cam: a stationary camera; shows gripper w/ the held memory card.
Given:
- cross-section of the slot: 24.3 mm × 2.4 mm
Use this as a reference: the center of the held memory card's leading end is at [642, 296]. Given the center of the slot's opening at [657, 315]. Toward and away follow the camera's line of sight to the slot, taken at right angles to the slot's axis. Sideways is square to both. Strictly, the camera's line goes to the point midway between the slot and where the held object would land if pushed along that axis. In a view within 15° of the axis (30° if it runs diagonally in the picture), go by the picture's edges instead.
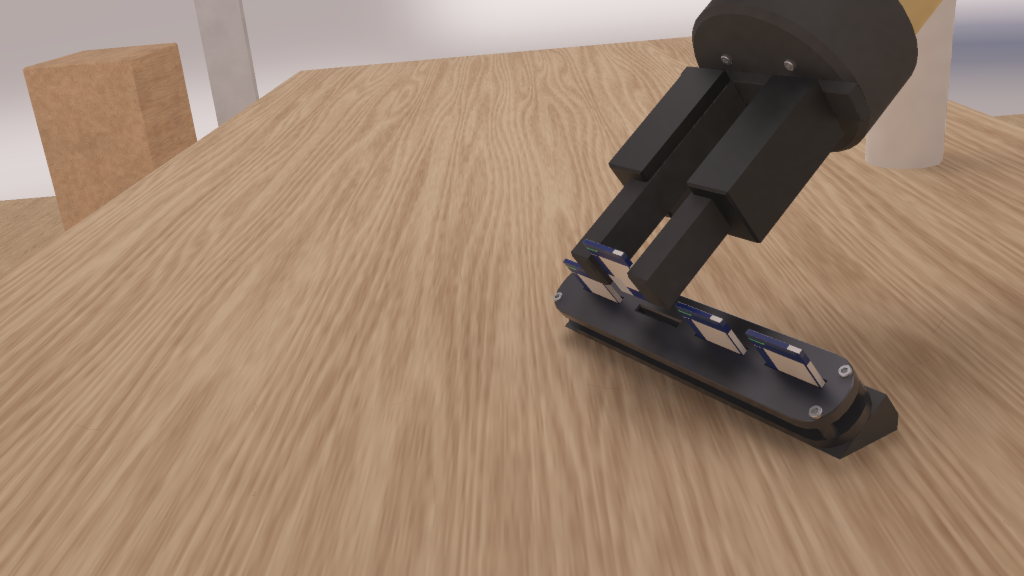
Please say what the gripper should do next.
It's lined up and straight, so guide it straight in.
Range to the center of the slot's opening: 39.4 cm
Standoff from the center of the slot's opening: 13 mm
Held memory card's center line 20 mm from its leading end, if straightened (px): [618, 266]
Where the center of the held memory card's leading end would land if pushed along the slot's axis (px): [657, 315]
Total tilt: 0 deg
